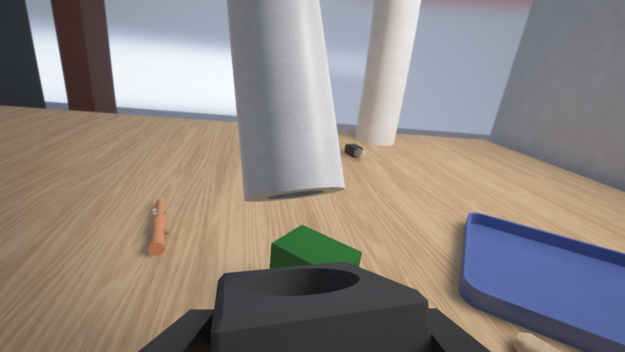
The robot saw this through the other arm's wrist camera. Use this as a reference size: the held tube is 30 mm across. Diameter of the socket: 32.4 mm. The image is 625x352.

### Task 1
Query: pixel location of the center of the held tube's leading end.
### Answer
(295, 195)

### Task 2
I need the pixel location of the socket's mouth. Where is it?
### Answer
(302, 279)

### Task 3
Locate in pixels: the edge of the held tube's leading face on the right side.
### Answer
(344, 189)

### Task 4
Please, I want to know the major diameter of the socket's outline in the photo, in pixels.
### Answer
116

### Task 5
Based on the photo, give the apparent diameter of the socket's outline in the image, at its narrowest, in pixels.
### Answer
26

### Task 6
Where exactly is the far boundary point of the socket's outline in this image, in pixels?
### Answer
(301, 268)

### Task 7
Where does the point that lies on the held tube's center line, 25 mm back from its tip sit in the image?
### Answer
(286, 115)

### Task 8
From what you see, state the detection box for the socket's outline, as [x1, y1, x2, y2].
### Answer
[243, 268, 359, 295]

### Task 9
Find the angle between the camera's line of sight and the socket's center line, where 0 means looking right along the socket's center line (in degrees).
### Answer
78

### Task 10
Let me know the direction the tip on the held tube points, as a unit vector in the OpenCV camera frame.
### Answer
[0.12, 0.98, -0.14]

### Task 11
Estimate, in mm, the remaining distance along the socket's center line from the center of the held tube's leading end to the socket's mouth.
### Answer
24 mm

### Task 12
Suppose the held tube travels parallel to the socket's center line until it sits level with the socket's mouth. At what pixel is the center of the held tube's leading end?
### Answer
(298, 277)

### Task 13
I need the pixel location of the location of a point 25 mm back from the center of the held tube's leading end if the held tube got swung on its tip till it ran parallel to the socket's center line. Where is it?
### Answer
(292, 114)

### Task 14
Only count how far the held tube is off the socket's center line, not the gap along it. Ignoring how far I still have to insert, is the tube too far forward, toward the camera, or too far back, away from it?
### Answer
It's too far back.

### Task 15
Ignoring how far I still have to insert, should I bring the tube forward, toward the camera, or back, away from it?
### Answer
I should bring it forward.

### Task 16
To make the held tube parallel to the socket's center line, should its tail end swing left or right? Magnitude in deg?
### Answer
4 degrees right

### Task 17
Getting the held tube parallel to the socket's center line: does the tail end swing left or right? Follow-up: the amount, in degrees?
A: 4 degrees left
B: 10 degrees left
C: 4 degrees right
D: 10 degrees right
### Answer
C
